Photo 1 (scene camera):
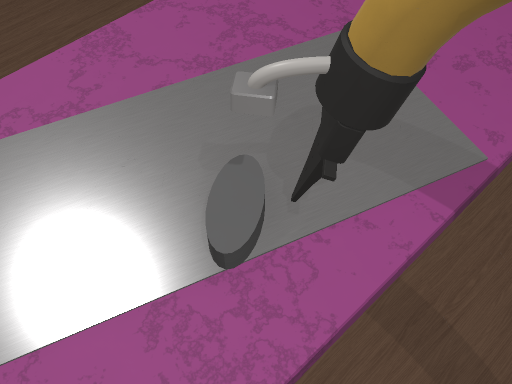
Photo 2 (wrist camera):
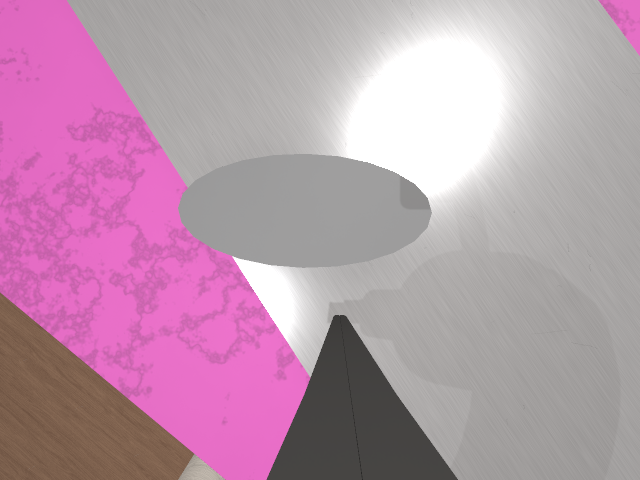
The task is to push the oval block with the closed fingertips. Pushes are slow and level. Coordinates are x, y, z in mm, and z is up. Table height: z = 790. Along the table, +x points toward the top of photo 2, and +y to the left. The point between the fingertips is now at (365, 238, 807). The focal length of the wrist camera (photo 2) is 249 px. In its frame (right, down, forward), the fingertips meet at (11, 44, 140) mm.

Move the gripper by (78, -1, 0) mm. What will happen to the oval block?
It slides, and turns counterclockwise by about 35° (seen from above).

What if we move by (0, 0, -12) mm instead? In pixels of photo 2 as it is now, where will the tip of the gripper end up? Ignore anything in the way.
(338, 313)
